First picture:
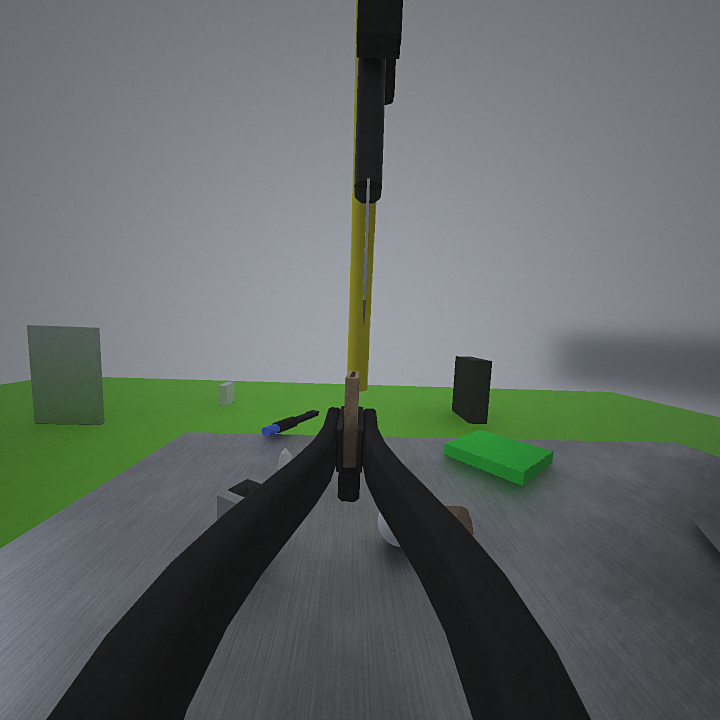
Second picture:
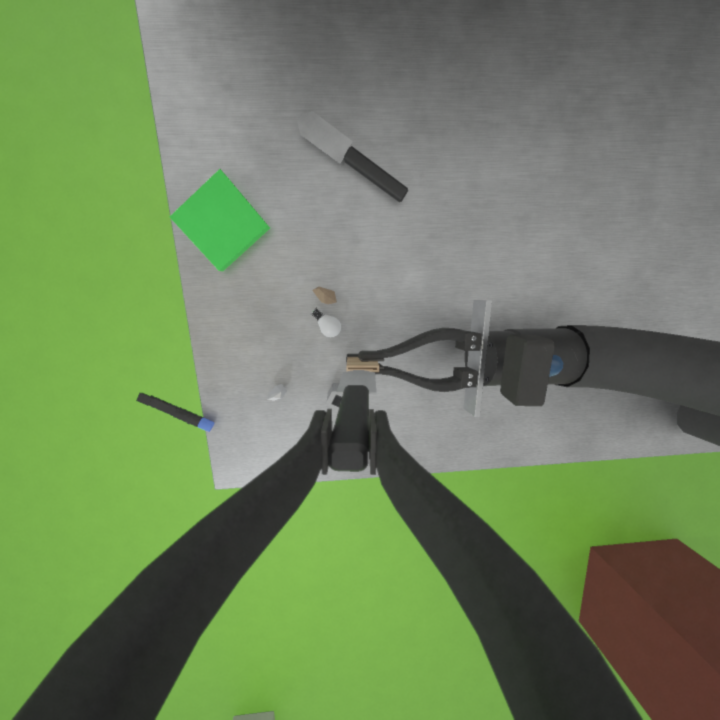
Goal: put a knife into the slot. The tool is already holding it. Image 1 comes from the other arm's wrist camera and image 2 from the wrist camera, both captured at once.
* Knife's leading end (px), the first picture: (363, 324)
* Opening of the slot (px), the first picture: (353, 374)
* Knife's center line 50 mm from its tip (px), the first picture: (367, 208)
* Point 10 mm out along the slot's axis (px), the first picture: (353, 350)
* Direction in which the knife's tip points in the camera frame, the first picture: [-0.03, 1.00, 0.00]
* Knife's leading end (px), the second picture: (359, 370)
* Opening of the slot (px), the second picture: (362, 368)
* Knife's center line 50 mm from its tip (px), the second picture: (356, 390)
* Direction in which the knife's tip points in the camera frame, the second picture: [0.03, -0.21, 0.98]
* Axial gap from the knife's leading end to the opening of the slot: 21.2 mm
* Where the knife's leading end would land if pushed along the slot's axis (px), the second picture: (359, 364)
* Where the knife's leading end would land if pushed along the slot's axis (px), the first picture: (362, 373)

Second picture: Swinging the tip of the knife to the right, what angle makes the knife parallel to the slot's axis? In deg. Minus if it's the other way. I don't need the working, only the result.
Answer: -2

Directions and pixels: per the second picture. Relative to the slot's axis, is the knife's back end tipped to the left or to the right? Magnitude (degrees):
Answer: Left, 2°

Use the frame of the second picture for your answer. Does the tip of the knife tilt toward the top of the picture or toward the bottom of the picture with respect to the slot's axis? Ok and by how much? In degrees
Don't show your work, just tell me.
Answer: 0°

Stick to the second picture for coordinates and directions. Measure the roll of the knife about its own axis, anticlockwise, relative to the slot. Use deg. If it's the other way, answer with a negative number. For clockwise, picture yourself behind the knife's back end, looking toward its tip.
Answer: 0

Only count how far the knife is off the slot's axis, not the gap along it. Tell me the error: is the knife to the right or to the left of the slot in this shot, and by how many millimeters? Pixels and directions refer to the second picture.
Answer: To the left, 2.9 millimeters

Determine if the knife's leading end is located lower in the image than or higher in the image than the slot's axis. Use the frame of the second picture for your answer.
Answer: Higher

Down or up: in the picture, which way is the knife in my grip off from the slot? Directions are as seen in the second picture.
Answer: up

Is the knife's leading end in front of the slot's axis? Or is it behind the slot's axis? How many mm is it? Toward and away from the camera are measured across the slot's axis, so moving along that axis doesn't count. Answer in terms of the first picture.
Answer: Behind, 2.9 mm
